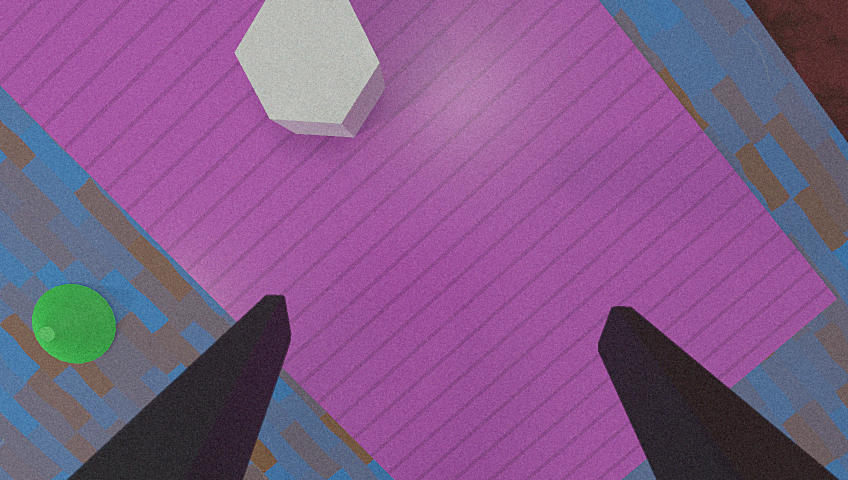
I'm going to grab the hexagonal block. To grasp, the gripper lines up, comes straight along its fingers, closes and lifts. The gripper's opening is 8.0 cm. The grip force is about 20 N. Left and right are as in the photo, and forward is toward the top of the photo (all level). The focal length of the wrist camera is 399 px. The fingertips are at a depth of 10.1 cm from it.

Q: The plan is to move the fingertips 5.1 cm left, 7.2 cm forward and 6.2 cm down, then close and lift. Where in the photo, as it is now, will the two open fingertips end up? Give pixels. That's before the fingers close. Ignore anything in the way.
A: (197, 84) and (407, 94)

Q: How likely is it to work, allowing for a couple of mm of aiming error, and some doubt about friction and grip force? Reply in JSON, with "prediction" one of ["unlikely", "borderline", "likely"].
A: {"prediction": "unlikely"}

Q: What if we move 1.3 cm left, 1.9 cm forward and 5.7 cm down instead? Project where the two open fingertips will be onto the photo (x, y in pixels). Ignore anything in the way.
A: (298, 224) and (503, 232)

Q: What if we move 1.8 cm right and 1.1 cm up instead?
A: (353, 330) and (705, 340)

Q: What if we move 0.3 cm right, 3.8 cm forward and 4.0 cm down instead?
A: (329, 171) and (562, 181)

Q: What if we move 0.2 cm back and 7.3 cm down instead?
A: (341, 271) and (524, 278)
